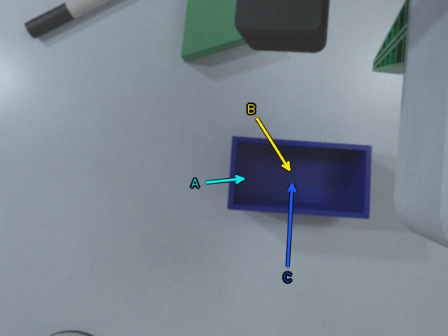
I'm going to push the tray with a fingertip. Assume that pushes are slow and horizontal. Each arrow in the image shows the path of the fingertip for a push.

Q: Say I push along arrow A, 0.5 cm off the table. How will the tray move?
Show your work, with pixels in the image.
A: The push goes from [207, 182] to [242, 178].
In the image, it goes mostly right.
The center of mass is at [294, 174].
The push's line passes through the center of mass.
Pushing right, through the center of mass, slides it with almost no turn.
Answer: It slides along with almost no turn.
